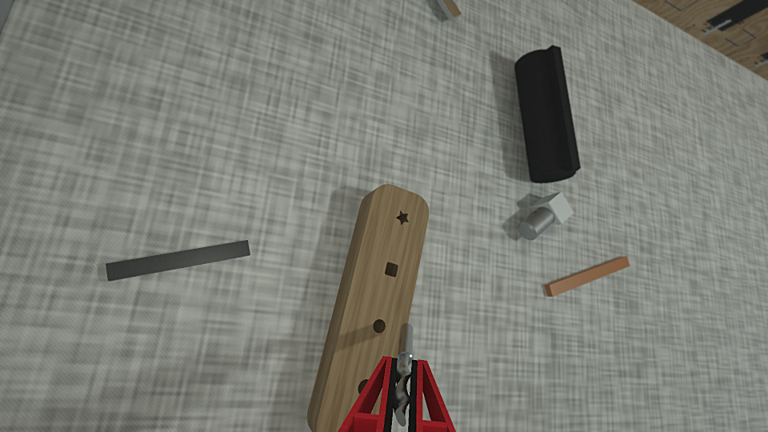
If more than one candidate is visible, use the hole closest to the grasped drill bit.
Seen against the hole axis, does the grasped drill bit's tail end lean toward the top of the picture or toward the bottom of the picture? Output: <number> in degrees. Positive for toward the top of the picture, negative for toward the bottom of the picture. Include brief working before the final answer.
Leading end at (406, 328)
50 mm back along its center line: (402, 392)
If it were straight, that would be at (473, 339)
The difference has a component of 64.5 px toward the bottom of the picture
At about 3.17 px/mm, that's 64.5 / 3.17 = 20.3 mm
Its tail end leans asin(20.3 / 50) = 24° that way, so its leading end points toward the top of the picture
Final answer: -24
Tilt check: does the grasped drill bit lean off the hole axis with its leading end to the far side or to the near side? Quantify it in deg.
Far side, 26°
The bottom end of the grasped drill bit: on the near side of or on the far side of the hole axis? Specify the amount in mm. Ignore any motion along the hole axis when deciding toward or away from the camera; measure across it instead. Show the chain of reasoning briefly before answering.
Leading end at (406, 328), hole at (379, 326)
Gap along the axis ≈ 9.9 mm
Pushed straight in, it lands at (397, 327)
Its miss has a component of 18.2 px to the far side
Scale that way ≈ 1.9 px/mm
Offset = 18.2 / 1.9 = 9.6 mm
Final answer: Far side, 9.6 mm
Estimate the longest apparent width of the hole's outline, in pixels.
14 px
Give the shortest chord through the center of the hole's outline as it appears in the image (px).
12 px
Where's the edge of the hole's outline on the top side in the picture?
(380, 319)
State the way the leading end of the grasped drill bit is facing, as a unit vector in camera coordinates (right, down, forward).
[0.09, -0.13, 0.99]
